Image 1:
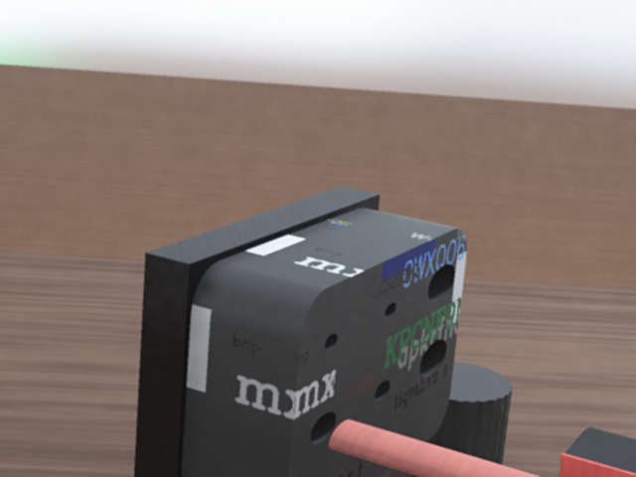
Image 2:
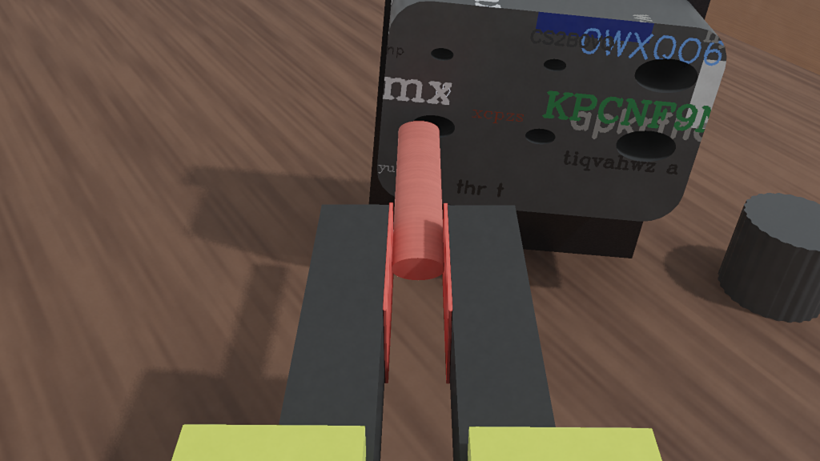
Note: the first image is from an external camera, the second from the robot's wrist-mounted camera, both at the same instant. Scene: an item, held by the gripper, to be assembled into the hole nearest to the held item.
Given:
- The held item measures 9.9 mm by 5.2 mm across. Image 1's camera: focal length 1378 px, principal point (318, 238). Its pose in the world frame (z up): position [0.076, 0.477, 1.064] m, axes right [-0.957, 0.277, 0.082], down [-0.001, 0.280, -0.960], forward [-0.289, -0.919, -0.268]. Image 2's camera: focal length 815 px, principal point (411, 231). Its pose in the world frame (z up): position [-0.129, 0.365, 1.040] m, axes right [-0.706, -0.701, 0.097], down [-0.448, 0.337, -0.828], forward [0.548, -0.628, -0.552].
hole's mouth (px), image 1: (323, 427)
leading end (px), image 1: (340, 434)
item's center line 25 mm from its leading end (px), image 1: (452, 468)
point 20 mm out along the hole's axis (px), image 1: (408, 453)
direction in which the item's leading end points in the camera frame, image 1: [-0.87, -0.20, 0.46]
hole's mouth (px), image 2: (433, 126)
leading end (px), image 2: (418, 130)
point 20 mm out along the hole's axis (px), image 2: (434, 165)
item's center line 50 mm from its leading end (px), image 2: (418, 247)
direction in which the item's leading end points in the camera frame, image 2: [0.01, -0.55, 0.83]
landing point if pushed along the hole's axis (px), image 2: (418, 119)
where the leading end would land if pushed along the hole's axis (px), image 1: (315, 426)

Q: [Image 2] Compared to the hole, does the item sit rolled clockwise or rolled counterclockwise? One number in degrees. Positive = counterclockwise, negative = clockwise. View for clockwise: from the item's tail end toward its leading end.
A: 6

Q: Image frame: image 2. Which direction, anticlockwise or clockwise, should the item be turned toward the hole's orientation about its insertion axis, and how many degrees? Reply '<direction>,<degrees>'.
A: clockwise,6

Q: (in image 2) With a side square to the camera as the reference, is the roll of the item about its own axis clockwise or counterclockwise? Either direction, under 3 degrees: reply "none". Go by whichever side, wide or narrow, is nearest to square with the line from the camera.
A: none

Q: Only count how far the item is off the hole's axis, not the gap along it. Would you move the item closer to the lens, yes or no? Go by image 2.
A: No
